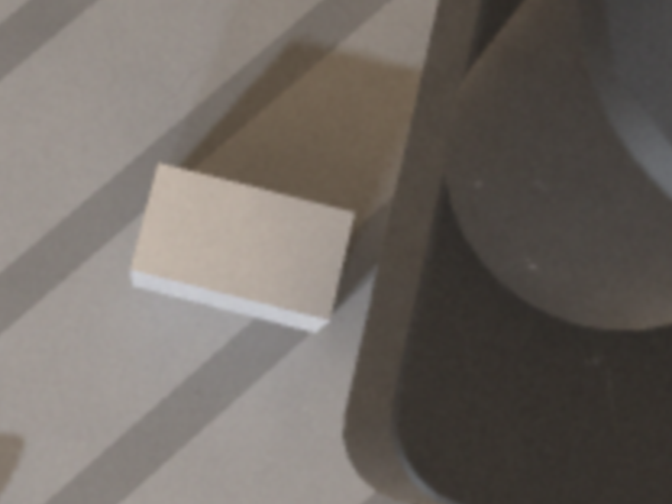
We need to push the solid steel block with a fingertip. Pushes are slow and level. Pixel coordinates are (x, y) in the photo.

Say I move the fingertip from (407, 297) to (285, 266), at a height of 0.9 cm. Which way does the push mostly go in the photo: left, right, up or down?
left

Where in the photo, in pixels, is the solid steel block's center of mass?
(239, 250)

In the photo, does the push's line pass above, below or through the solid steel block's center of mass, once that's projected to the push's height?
Through it

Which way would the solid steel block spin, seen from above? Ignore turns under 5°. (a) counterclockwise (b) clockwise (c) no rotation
c
